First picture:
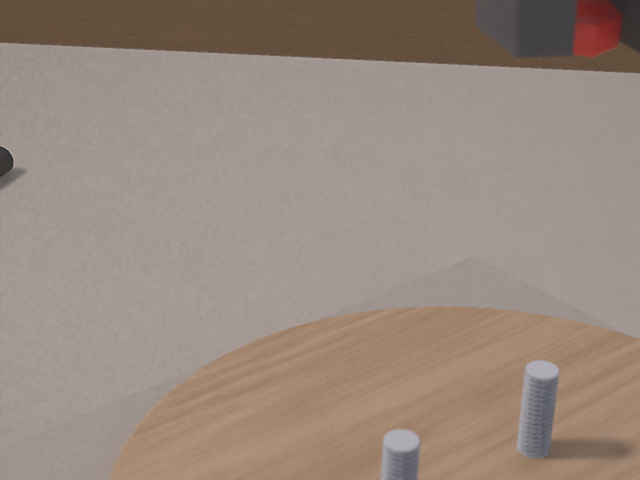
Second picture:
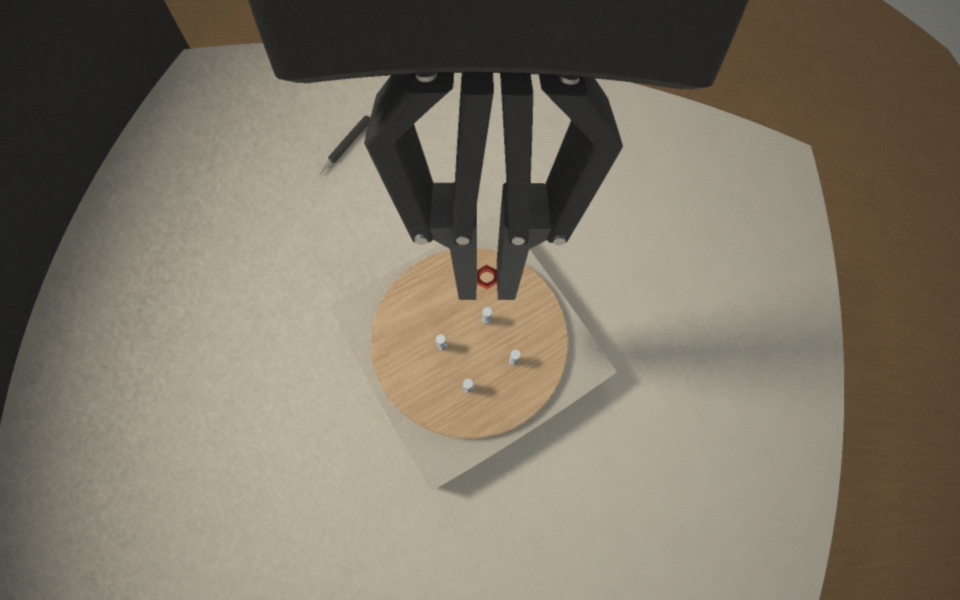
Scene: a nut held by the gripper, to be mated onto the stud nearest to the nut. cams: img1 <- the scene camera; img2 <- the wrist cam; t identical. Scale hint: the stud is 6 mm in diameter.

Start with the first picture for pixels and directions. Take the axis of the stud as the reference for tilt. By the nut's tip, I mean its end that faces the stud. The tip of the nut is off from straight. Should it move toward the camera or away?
toward
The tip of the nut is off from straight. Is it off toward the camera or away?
away
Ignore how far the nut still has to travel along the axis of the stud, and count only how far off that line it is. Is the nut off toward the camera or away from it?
toward
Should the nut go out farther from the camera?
Yes
